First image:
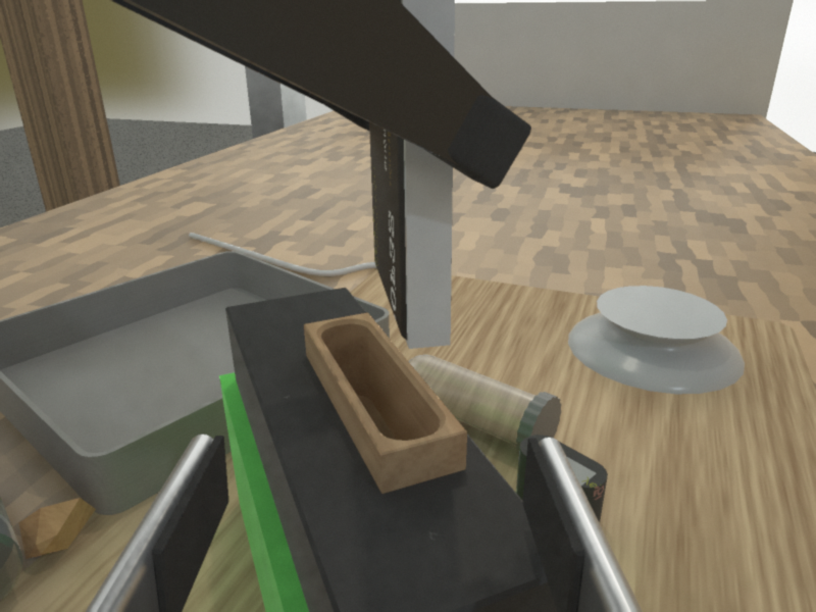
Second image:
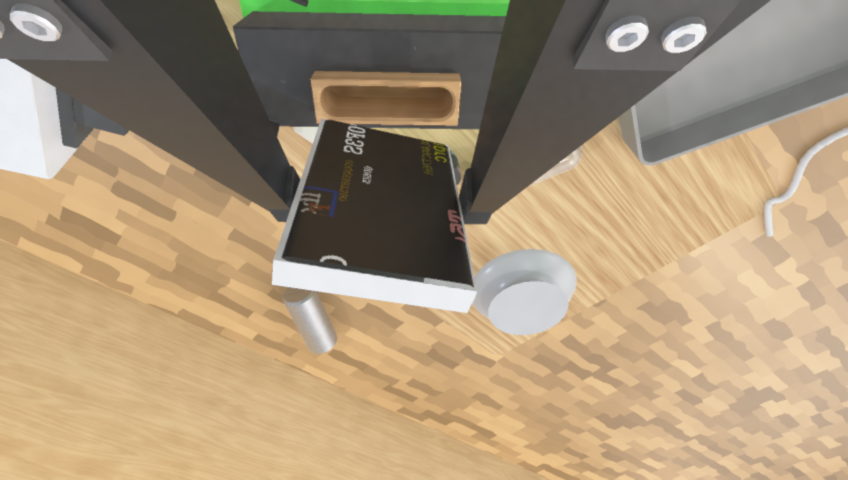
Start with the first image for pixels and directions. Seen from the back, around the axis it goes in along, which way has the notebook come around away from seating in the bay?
Clockwise
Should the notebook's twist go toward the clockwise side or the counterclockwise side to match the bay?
counterclockwise
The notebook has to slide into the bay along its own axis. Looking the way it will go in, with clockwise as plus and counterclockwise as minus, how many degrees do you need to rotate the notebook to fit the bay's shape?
-13.1°
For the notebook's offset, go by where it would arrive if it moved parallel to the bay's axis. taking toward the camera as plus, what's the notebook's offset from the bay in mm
-4 mm
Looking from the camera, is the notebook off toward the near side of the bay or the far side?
Far side
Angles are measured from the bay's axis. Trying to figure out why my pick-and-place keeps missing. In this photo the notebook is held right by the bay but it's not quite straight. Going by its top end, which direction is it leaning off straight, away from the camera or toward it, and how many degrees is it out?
Away from the camera, 1.6°
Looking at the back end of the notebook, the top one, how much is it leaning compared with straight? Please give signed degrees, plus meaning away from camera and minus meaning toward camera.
+1.6°
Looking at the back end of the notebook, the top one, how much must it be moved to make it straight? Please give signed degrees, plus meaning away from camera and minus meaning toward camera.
-1.6°
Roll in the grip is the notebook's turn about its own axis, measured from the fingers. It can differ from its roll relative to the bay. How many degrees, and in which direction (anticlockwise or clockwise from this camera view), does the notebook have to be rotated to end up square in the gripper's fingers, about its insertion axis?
13.1°, anticlockwise
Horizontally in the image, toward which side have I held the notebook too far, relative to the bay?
The right.
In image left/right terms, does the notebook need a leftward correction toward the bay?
Yes
